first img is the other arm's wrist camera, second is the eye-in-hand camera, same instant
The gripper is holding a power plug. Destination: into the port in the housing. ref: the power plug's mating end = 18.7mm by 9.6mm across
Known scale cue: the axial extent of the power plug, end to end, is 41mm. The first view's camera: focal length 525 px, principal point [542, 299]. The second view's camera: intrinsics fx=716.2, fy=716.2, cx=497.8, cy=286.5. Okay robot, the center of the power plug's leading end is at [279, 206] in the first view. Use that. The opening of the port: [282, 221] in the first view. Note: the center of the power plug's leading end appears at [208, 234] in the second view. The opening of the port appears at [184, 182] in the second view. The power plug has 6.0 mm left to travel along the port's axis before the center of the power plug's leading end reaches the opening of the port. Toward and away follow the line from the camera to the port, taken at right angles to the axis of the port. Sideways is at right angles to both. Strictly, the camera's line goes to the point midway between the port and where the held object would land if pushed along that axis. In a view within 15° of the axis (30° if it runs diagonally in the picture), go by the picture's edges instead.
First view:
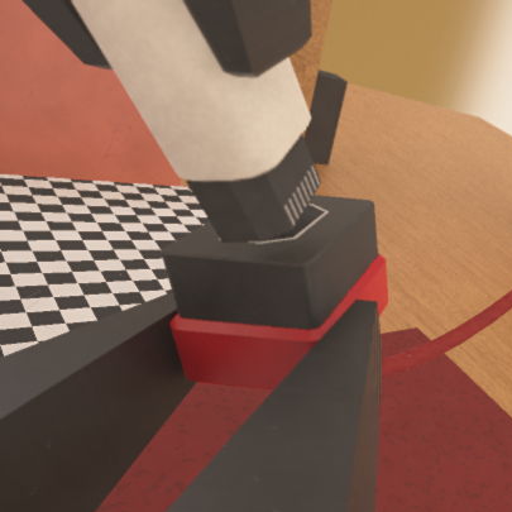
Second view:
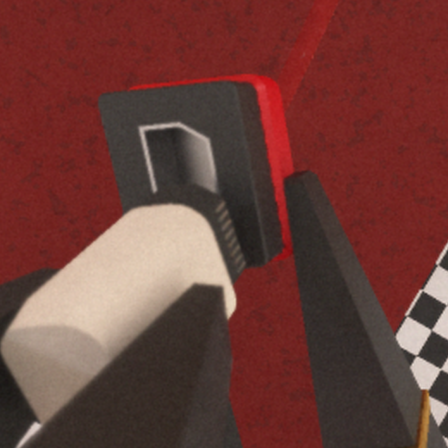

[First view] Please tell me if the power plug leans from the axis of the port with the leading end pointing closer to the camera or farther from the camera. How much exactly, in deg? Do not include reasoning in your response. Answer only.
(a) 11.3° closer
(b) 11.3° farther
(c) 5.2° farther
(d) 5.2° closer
b
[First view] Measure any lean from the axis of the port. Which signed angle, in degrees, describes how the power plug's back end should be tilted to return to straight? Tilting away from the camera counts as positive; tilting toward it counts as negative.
+11.3°
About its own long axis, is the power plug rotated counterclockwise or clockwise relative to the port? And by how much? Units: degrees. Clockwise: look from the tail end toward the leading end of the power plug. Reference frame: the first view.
0.9° counterclockwise
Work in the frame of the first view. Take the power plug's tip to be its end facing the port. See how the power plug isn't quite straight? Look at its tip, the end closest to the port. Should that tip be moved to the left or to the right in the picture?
Left
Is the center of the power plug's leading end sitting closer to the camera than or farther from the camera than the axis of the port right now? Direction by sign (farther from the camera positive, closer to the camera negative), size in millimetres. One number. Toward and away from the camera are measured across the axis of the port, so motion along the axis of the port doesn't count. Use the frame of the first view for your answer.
-9.7
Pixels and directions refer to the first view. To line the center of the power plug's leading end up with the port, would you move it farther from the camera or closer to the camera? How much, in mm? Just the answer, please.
9.7 mm farther
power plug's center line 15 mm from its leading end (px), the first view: [236, 117]
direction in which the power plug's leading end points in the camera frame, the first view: [0.05, 0.72, 0.70]
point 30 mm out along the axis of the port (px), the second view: [98, 206]
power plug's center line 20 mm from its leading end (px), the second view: [154, 296]
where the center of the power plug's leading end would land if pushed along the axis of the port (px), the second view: [220, 228]
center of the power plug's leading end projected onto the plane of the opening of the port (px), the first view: [284, 241]
